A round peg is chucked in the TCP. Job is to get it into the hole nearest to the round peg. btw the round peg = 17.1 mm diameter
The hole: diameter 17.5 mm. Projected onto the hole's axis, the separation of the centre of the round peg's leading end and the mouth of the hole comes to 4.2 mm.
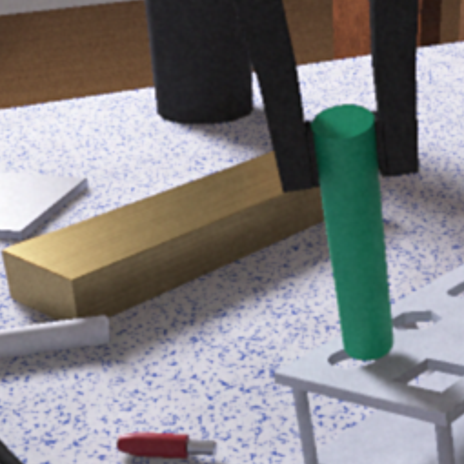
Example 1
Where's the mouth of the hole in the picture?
(353,357)

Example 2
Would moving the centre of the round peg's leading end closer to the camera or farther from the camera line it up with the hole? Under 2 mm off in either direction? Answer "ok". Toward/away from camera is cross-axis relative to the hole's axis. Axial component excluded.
ok

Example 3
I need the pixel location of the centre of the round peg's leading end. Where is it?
(368,342)

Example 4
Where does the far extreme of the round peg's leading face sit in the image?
(366,325)

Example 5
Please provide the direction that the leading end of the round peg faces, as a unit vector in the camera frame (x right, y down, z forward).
[0.13, 0.66, 0.74]

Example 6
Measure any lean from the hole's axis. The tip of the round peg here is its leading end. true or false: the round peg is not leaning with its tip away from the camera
false

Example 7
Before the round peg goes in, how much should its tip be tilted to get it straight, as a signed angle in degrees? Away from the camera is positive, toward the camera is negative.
-22°

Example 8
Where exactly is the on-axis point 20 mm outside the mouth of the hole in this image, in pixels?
(345,301)

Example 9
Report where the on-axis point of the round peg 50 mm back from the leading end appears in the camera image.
(354,221)

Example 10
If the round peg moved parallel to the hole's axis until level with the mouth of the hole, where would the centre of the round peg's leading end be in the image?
(369,354)
